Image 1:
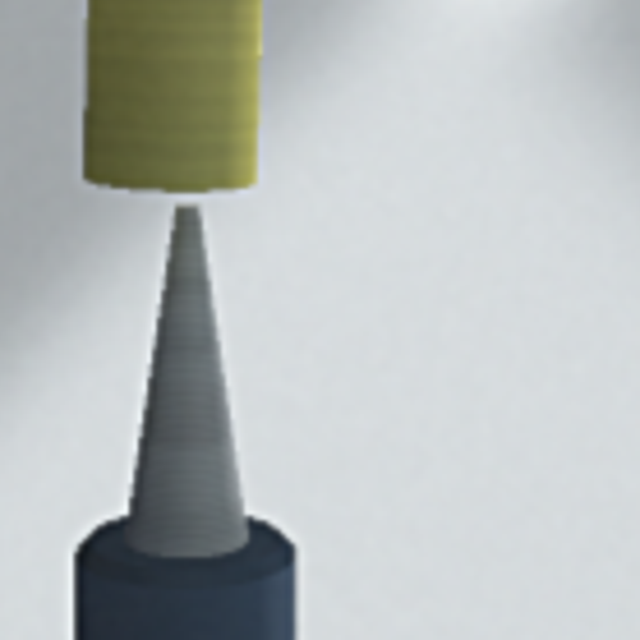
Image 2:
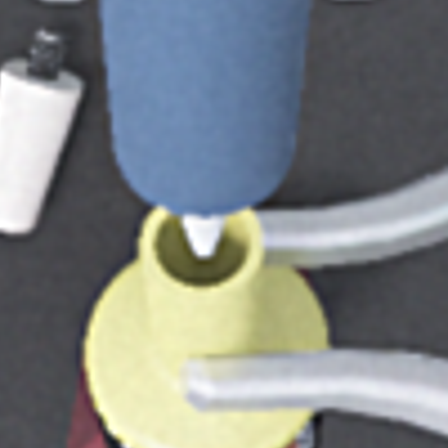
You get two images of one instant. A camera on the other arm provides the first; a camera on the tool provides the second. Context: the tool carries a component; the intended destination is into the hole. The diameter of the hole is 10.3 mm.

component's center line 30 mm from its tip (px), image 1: (186, 609)
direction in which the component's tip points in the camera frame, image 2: [-0.06, 0.48, 0.88]
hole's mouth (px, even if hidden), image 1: (169, 180)
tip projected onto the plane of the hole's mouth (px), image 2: (204, 255)
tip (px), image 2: (204, 247)
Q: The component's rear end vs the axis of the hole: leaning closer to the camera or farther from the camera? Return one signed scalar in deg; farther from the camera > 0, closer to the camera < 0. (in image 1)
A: -1
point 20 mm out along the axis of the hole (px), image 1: (161, 448)
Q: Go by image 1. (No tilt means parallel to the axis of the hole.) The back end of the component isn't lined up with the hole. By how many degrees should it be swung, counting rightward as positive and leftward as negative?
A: -2°
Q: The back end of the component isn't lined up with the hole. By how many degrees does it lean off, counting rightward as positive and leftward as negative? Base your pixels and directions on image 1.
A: +2°
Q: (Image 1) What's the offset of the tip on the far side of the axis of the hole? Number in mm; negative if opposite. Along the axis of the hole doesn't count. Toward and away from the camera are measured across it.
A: 0
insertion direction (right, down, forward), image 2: [-0.03, 0.50, 0.87]
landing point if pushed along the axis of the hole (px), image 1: (188, 180)
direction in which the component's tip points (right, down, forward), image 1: [0.01, -1.00, -0.05]
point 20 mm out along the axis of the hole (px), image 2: (197, 155)
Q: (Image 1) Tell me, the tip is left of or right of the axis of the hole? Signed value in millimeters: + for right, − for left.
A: 1
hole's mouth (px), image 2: (202, 243)
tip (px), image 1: (187, 206)
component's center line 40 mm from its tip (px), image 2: (205, 57)
